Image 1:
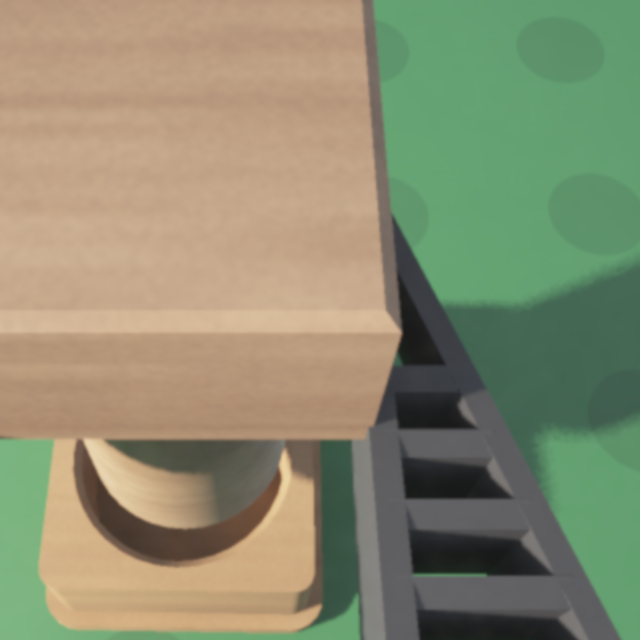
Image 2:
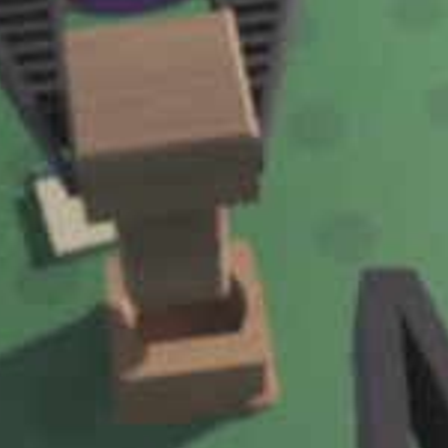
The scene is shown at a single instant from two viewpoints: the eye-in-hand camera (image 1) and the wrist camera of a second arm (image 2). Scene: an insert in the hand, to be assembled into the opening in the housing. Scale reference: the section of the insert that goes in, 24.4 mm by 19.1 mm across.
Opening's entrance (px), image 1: (182, 454)
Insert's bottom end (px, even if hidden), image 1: (189, 434)
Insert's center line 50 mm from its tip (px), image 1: (153, 225)
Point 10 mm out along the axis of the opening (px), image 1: (177, 429)
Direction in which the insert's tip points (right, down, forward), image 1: [0.00, 0.51, 0.86]
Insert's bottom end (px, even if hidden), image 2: (176, 283)
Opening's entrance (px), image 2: (185, 307)
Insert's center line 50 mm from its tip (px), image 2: (161, 138)
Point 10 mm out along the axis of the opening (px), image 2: (182, 283)
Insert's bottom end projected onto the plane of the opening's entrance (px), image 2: (178, 306)
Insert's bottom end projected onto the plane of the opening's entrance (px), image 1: (193, 458)

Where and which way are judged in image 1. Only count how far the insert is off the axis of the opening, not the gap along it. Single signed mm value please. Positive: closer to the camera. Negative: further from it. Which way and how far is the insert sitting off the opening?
0.8

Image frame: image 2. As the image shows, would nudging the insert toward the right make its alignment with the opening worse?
No

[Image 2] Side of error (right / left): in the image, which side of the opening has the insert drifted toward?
Left

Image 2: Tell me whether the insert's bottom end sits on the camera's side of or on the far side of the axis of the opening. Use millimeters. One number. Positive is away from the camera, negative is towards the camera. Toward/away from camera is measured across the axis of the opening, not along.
0.4
